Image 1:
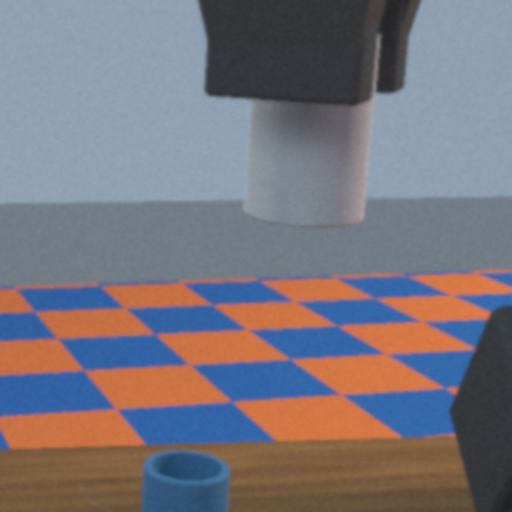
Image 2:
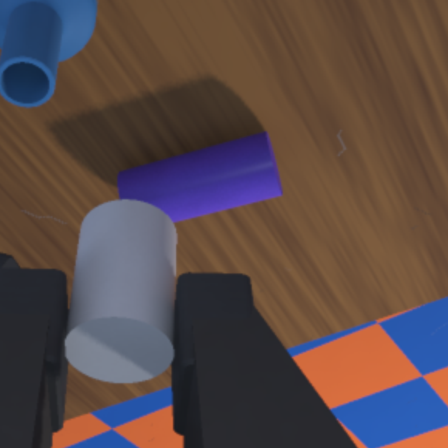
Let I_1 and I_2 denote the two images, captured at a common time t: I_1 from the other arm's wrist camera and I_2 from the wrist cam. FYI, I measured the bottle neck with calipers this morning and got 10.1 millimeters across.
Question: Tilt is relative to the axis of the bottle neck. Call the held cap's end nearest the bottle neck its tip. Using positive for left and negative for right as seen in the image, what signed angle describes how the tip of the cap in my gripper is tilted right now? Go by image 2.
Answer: -2°
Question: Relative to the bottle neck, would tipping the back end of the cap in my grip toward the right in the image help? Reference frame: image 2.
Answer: Yes
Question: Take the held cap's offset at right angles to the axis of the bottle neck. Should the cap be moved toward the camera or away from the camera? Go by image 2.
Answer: toward the camera
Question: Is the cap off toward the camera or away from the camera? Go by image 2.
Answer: away from the camera
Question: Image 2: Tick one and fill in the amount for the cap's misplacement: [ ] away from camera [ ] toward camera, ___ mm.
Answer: Away from camera, 6 mm
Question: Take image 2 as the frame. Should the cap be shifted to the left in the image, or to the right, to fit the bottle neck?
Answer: It should be shifted to the left.
